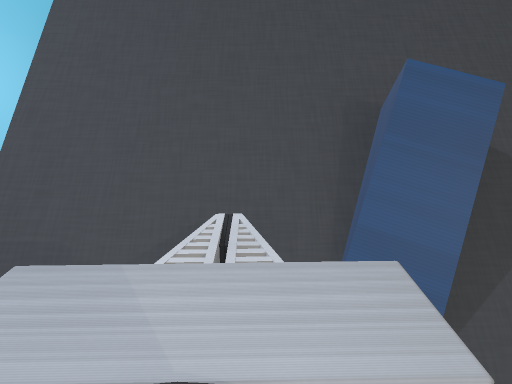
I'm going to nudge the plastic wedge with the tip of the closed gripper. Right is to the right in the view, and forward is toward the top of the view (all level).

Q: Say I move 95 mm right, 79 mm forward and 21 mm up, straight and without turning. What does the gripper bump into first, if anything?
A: The plastic wedge

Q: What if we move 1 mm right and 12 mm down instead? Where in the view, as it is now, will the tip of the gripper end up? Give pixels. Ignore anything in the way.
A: [232, 239]

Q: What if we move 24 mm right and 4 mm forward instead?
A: [283, 224]

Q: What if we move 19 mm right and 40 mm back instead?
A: [275, 329]

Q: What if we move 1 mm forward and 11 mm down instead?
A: [231, 237]
